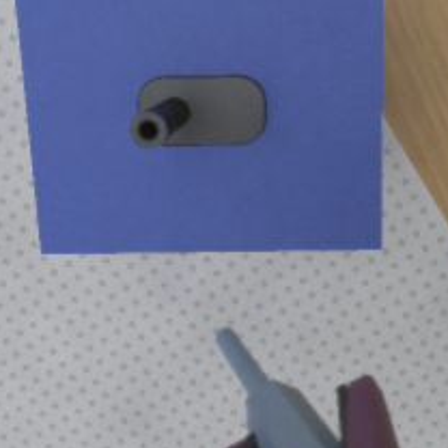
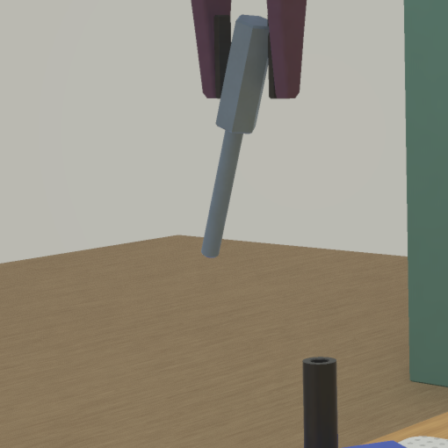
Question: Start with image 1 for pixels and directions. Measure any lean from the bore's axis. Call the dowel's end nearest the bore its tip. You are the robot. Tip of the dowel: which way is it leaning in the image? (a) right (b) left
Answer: b
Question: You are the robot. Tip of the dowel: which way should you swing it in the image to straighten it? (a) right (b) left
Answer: a
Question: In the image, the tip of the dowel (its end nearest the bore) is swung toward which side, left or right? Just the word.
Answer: left
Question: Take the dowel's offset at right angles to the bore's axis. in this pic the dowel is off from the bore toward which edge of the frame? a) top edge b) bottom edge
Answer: b
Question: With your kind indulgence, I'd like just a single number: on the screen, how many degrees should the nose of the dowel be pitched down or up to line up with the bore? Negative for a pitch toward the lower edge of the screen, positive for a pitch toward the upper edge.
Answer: +5°
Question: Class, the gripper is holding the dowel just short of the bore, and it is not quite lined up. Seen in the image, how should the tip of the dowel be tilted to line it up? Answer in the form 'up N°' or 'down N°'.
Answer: up 5°
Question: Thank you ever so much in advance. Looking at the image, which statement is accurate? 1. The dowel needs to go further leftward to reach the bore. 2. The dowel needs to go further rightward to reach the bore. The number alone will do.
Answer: 1
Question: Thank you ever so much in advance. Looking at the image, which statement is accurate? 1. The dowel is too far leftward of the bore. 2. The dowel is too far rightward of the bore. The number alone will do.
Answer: 2
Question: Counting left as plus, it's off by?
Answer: -20 mm
